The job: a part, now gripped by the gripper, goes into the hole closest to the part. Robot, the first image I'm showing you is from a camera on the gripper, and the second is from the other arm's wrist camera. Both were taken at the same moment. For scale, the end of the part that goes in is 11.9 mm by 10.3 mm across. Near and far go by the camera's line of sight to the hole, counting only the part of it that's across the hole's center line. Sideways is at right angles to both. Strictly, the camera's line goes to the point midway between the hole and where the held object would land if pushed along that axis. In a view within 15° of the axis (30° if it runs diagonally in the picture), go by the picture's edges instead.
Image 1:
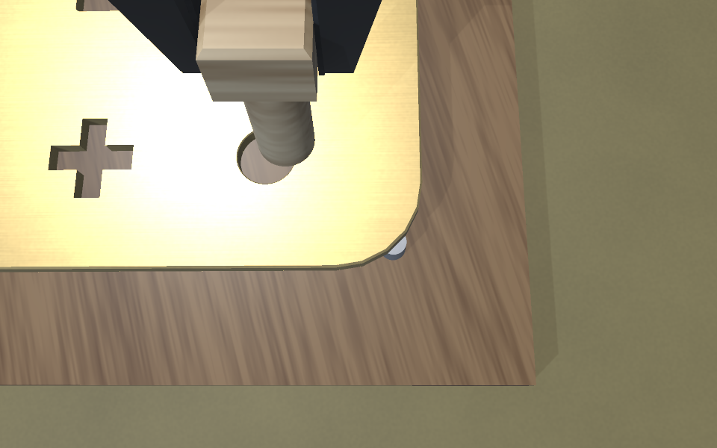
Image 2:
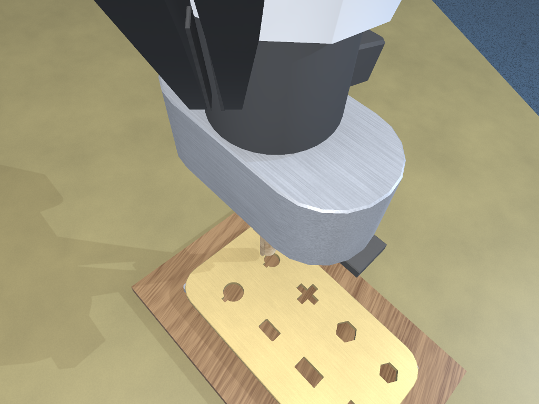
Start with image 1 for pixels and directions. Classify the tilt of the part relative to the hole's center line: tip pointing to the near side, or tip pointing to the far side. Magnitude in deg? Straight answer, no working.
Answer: Near side, 4 degrees
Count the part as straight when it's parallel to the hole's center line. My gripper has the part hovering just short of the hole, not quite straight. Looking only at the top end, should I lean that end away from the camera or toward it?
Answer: Toward the camera.
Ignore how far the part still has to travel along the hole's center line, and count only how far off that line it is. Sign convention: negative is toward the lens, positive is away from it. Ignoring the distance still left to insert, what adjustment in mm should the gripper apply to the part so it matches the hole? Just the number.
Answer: 2.1
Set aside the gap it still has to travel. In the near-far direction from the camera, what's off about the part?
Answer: It's too near the camera.
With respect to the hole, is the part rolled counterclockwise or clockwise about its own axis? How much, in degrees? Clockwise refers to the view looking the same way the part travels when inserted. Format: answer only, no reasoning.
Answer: 0 degrees
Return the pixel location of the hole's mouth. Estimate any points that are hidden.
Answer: (266, 155)
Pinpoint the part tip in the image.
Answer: (286, 141)
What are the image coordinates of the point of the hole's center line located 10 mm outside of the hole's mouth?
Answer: (257, 136)
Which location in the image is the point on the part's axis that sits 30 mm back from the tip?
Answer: (264, 45)
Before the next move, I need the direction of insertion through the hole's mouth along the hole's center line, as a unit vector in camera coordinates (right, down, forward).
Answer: [0.03, 0.25, 0.97]
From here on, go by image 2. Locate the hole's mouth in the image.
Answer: (272, 259)
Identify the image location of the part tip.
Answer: (268, 249)
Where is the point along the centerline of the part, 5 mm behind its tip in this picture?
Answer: (268, 246)
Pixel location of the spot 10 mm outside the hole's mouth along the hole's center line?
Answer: (273, 252)
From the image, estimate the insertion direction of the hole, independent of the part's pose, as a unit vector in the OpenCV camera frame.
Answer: [-0.10, 0.57, 0.81]
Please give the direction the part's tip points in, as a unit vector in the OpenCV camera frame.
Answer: [-0.03, 0.55, 0.84]
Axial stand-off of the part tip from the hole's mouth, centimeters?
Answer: 0.75 cm
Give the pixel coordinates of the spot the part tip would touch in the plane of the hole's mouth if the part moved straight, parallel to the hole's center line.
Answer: (267, 254)
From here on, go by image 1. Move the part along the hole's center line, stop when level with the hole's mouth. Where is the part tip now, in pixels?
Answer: (292, 156)
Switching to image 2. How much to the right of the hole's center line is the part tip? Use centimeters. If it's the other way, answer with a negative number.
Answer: -0.40
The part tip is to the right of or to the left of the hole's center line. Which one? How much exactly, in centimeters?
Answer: Left, 0.40 cm
